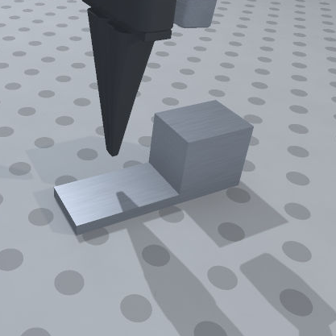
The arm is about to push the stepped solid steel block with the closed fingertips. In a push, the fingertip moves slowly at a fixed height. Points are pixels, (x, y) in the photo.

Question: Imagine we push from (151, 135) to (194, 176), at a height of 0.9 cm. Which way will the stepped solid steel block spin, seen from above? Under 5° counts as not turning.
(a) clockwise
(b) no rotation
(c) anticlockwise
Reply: a
